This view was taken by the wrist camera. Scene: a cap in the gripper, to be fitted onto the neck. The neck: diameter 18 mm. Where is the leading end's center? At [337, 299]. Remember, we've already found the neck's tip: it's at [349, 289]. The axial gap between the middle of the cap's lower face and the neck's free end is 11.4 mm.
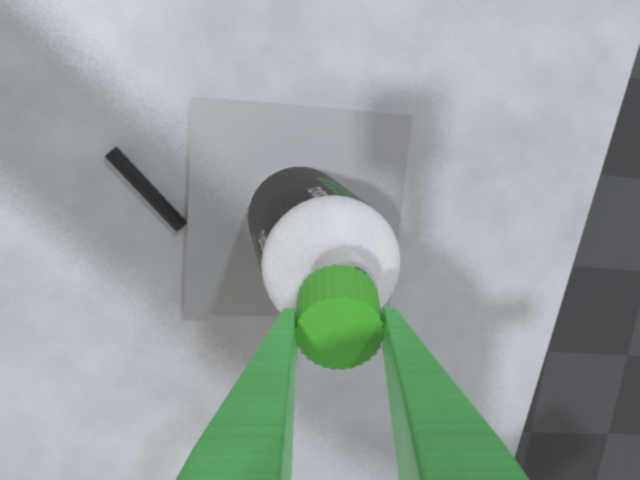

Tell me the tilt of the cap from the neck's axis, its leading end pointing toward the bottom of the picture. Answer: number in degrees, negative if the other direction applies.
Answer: -13.4
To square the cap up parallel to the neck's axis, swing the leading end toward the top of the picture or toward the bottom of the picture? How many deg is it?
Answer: Down, 13.4°
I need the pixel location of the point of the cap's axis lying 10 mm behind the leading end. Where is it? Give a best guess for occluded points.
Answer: [338, 320]
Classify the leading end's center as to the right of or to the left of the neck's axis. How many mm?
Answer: Left, 5.7 mm
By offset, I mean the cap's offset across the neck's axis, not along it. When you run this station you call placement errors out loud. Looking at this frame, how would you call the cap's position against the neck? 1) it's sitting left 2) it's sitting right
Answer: 1
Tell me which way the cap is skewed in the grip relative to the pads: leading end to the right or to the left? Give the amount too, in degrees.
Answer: 0.0°
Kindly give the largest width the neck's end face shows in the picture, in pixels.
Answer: 60 px
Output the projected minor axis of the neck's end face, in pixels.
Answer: 56 px
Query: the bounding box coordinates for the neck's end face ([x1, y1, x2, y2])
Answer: [319, 260, 378, 317]
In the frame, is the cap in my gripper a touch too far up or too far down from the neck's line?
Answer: up
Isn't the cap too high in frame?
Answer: Yes
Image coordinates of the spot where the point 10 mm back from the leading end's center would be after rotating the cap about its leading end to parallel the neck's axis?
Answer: [345, 312]
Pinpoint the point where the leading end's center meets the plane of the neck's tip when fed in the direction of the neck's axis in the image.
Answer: [330, 287]
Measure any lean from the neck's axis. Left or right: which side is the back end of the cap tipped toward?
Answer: Left
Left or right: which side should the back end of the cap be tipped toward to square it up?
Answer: Right
